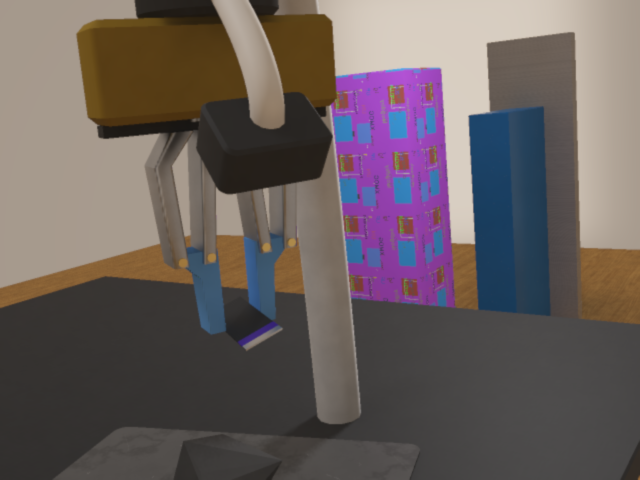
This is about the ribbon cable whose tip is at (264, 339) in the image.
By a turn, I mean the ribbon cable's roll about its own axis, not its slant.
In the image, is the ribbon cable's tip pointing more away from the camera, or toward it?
toward
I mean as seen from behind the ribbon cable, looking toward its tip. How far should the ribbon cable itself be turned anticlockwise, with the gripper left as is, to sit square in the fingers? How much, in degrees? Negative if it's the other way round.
18
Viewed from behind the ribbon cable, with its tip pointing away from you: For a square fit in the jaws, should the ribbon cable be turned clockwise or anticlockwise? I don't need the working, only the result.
anticlockwise
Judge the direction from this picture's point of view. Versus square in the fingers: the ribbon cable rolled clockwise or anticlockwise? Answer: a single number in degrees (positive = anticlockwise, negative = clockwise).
18
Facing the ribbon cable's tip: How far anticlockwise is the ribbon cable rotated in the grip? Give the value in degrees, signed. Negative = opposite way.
18
